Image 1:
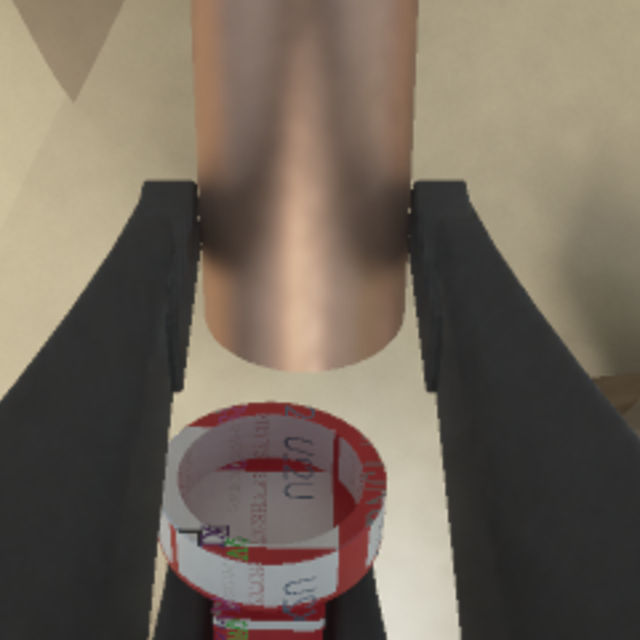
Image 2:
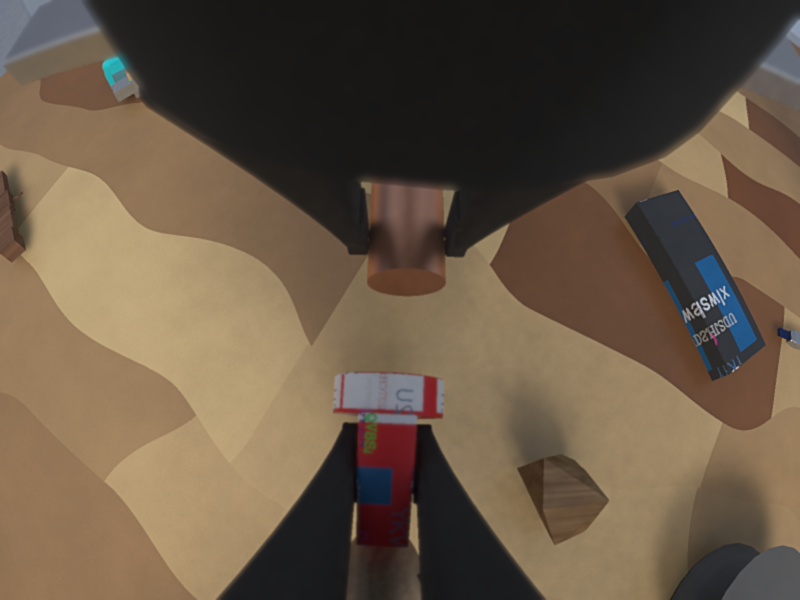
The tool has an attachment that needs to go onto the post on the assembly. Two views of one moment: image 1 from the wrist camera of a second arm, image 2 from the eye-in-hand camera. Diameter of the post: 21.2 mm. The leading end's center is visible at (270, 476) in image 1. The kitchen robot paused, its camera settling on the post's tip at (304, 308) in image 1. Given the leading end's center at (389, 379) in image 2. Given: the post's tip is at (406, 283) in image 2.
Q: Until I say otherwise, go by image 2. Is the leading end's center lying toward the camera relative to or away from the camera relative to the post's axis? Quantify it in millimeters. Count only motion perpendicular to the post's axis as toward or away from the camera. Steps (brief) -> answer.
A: Image 2: leading end at (389, 379), post at (406, 283)
Image 1: leading end at (270, 476), post at (304, 308)
Let g be the gap along the axis, d the offset away from image 2's camera, and s the offset to the right in image 2
s ≈ -3.9 mm
In image 2 it looks 24.1 mm out along the axis: 0.94 g + 0.35 d + 0.01 s = 24.1
In image 1 it looks 20.6 mm out along the axis: 0.79 g - 0.61 d + 0.01 s = 20.6
Solving: g = 25.8 mm, d = -0.4 mm
Answer: toward, 0.4 mm
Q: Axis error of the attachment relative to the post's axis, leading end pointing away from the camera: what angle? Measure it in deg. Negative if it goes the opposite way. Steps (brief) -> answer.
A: Leading end at (389, 379)
50 mm back along its center line: (380, 572)
If it were straight, that would be at (385, 574)
The difference has a component of 1.4 px away from the camera
At about 1.13 px/mm, that's 1.4 / 1.13 = 1.2 mm
Its tail end leans asin(1.2 / 50) = 1° that way, so its leading end points toward the camera
Answer: -1
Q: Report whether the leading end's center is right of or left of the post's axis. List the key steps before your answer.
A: Leading end at (389, 379), post at (406, 283)
Gap along the axis ≈ 25.8 mm
Pushed straight on, it lands at (391, 283)
Its miss has a component of 14.7 px left
Scale that way ≈ 3.74 px/mm
Offset = 14.7 / 3.74 = 3.9 mm
Answer: left
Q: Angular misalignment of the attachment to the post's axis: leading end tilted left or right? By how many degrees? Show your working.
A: Leading end at (389, 379)
50 mm back along its center line: (380, 572)
If it were straight, that would be at (385, 574)
The difference has a component of 4.9 px left
At about 4.05 px/mm, that's 4.9 / 4.05 = 1.2 mm
Its tail end leans asin(1.2 / 50) = 1° that way, so its leading end points right
Answer: right, 1°
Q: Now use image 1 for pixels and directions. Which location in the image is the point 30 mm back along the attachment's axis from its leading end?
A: (269, 620)
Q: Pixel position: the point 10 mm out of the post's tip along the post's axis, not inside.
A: (304, 378)
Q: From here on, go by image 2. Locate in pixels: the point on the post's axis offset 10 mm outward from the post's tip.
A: (405, 319)
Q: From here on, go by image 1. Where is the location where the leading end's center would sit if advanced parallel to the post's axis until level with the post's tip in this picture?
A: (267, 309)
